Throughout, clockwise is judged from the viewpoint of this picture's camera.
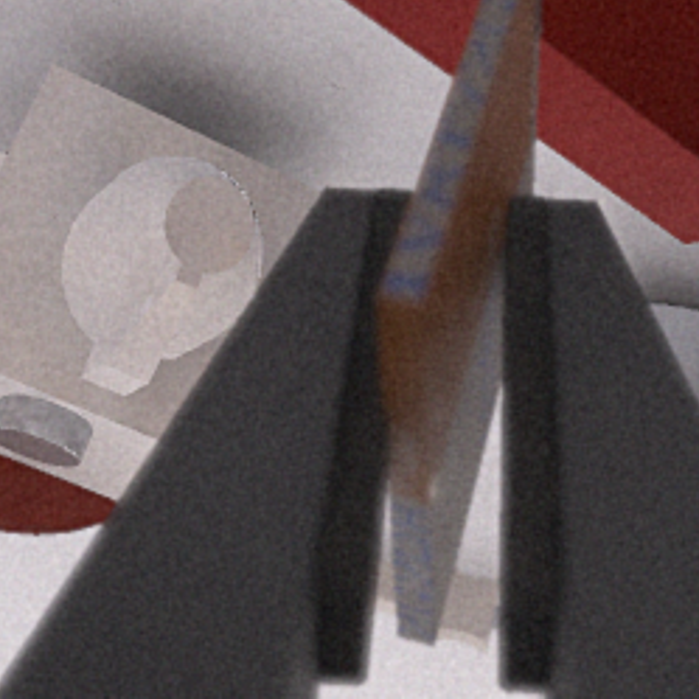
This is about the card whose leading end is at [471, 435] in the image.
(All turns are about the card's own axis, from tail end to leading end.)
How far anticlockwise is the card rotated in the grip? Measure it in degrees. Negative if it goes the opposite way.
-12
